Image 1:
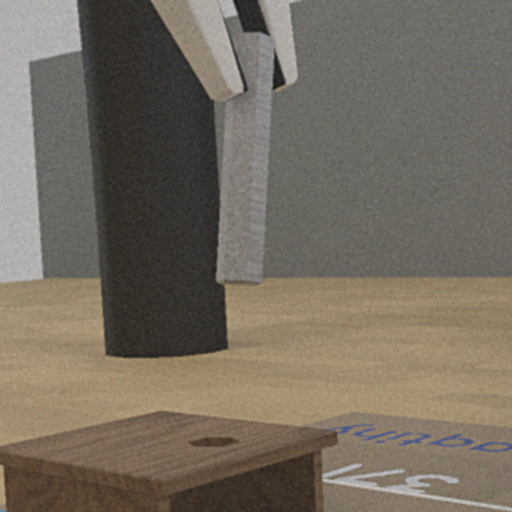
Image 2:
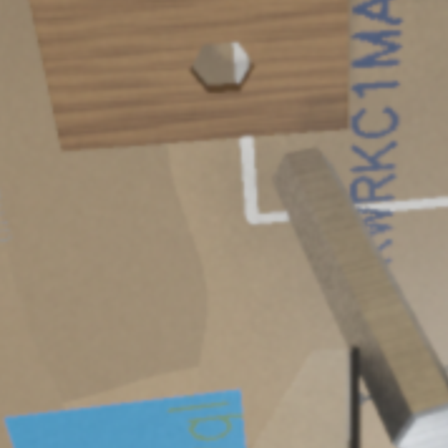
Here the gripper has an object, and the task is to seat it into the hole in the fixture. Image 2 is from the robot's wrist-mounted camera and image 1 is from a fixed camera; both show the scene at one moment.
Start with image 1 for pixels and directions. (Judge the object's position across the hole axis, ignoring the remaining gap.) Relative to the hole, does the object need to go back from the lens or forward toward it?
Forward toward the lens, 8 mm.
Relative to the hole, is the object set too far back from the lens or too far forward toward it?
Too far back from the lens, 8 mm.
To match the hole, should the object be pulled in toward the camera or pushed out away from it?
Pulled in
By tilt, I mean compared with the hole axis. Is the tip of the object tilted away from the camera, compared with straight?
No
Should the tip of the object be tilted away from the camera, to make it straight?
Yes
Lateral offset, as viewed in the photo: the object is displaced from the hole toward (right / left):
Right
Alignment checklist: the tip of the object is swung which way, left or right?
left
